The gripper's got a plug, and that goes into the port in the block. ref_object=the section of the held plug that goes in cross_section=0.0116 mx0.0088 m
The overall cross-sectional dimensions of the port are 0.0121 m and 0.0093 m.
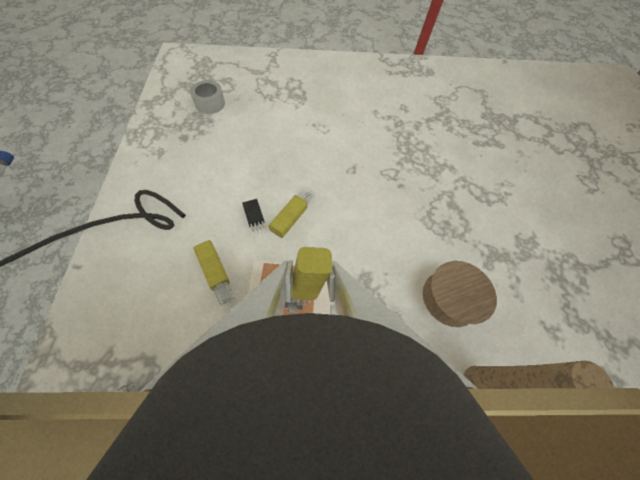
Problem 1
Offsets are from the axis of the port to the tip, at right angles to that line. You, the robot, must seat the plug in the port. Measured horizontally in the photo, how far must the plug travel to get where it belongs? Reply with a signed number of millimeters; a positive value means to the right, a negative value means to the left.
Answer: -5.2 mm
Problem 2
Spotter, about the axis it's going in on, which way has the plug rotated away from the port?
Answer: Counterclockwise
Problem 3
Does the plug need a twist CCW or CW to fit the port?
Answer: It needs a 5° twist CW.
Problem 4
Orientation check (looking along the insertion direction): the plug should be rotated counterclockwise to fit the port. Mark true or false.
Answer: False
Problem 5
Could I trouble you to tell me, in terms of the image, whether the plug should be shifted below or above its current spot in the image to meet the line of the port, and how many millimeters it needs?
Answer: Below, 1.4 mm
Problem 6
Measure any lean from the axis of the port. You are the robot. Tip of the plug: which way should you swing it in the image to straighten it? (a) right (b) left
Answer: a
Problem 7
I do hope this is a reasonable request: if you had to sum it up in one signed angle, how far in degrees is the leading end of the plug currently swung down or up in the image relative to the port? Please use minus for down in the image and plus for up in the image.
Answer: -2°
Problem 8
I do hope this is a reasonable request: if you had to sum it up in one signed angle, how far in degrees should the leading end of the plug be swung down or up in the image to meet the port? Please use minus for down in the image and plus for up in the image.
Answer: +2°
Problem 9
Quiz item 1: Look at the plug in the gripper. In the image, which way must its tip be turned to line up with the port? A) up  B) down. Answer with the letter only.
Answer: A
